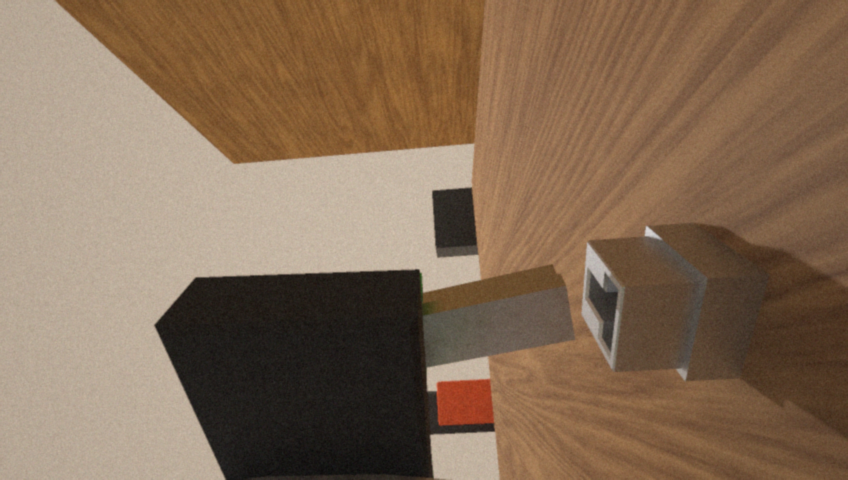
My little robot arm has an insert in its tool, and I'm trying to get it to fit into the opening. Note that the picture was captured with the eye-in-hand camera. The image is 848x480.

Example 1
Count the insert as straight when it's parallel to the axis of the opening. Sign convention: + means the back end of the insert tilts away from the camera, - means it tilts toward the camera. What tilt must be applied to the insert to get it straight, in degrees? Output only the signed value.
-8

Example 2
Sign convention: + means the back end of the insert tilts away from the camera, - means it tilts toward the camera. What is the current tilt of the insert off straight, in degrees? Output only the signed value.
+8

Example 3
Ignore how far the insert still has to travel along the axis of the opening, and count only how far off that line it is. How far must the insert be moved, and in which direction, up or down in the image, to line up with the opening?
3.0 mm down

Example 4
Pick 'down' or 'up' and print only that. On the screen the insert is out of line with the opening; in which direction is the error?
up

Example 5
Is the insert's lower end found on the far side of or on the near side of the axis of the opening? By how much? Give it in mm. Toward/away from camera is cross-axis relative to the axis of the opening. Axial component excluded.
4.9 mm to the near side

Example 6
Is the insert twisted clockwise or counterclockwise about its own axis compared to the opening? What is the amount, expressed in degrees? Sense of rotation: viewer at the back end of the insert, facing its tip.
4° clockwise

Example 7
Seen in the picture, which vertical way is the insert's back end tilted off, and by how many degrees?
Down, 8°
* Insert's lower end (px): [562, 292]
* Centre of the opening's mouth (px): [598, 302]
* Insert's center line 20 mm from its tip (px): [480, 309]
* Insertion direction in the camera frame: [1.00, -0.07, -0.06]
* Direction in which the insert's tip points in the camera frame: [0.96, -0.23, -0.17]
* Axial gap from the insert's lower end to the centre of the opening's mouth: 9.9 mm
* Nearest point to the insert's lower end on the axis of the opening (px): [558, 305]
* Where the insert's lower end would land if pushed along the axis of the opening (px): [604, 289]
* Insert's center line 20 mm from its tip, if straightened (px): [478, 298]
